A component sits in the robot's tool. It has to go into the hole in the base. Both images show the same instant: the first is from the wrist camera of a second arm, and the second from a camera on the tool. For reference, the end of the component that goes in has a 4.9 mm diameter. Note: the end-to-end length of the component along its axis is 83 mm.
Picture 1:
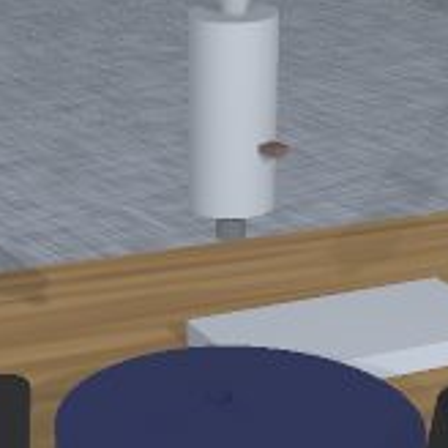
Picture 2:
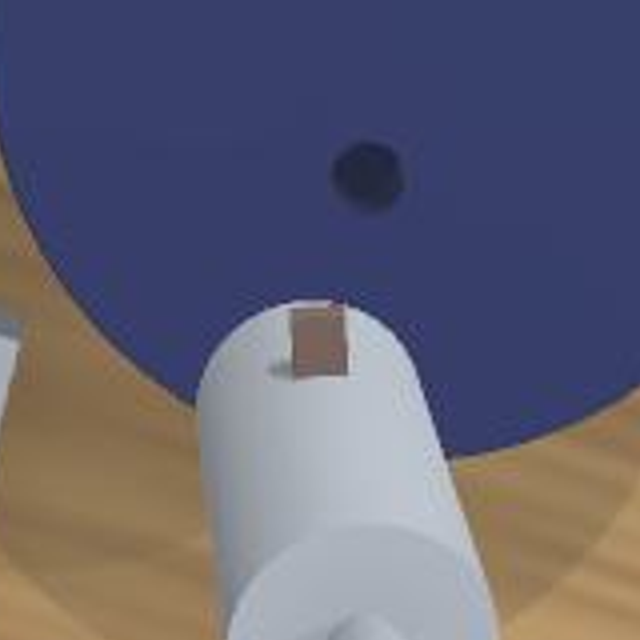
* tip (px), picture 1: (230, 236)
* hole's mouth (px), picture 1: (218, 396)
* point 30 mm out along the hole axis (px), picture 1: (223, 230)
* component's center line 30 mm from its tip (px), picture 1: (232, 58)
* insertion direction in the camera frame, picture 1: [0.00, 0.90, 0.44]
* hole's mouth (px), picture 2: (367, 179)
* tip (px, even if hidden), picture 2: (300, 376)
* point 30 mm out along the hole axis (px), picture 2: (401, 332)
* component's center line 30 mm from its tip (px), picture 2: (348, 586)
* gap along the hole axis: 0.0264 m
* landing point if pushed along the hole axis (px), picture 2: (284, 238)
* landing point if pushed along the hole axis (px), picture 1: (225, 379)
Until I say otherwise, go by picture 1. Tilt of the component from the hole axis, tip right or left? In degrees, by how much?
right, 1.2°
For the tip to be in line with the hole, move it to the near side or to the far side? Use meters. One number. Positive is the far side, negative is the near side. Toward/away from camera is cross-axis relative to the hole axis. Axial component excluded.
-0.0073
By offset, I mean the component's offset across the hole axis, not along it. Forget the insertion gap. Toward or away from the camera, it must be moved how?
Toward the camera
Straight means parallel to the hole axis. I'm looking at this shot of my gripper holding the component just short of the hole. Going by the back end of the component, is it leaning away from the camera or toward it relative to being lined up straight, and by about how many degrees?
Toward the camera, 2.0°
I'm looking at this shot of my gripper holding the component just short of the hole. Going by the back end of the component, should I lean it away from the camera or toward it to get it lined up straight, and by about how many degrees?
Away from the camera, 2.0°
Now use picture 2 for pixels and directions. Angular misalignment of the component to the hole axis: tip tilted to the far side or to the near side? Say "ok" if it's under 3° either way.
ok
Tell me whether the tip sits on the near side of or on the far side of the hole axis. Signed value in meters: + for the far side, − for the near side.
0.0031
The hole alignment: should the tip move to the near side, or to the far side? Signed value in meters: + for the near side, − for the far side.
0.0031
